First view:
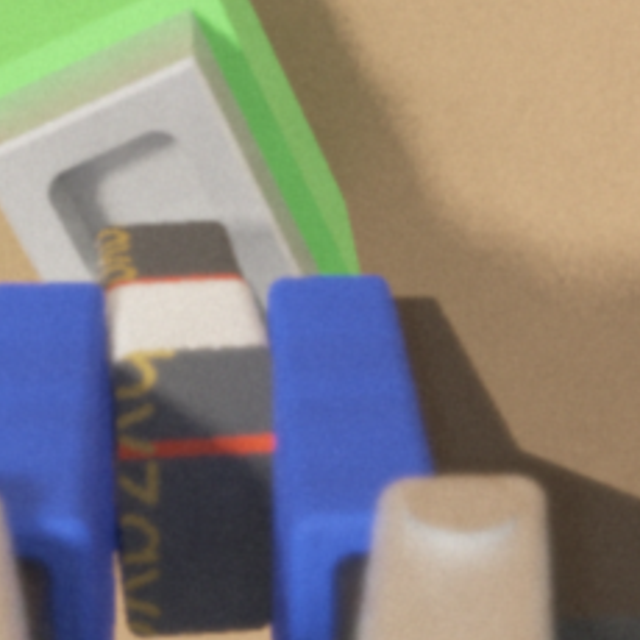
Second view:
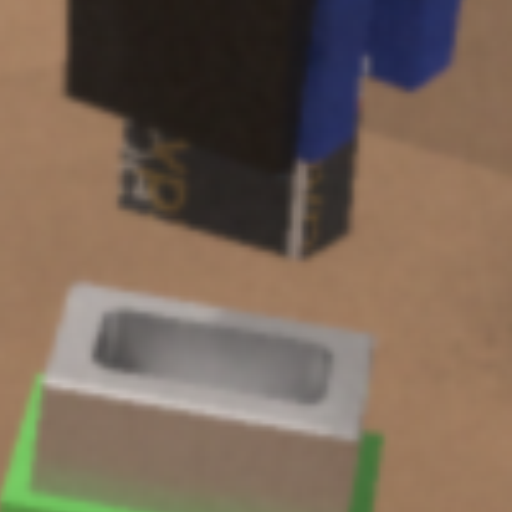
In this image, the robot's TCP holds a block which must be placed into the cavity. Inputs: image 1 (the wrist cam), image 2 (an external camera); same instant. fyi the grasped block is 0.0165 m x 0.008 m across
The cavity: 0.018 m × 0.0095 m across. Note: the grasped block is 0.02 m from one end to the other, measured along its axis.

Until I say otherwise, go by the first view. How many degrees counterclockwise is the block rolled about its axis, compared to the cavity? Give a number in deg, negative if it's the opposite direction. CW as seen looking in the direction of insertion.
-24
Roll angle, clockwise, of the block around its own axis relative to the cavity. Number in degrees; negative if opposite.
24
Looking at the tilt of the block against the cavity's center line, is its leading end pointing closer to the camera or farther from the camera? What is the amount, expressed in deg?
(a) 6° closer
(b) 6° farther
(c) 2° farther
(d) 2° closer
b
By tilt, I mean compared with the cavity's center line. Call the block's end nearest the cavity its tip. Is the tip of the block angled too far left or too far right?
Too far left
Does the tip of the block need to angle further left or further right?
Further right
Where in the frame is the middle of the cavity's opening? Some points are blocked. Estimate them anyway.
(163, 266)
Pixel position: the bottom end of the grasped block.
(164, 351)
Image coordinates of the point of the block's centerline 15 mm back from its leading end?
(188, 452)
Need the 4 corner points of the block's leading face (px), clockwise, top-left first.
(94, 225), (228, 218), (231, 470), (104, 477)
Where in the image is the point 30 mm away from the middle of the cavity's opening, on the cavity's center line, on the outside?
(167, 506)
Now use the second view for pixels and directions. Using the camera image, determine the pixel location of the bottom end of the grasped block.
(232, 218)
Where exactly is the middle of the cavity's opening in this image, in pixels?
(212, 356)
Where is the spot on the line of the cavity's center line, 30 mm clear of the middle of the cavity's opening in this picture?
(264, 9)
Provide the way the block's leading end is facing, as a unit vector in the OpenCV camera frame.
[-0.04, 0.94, 0.34]
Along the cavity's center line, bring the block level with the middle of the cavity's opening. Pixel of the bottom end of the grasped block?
(212, 355)
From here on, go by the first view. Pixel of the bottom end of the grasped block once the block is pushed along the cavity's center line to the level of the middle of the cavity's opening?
(163, 265)
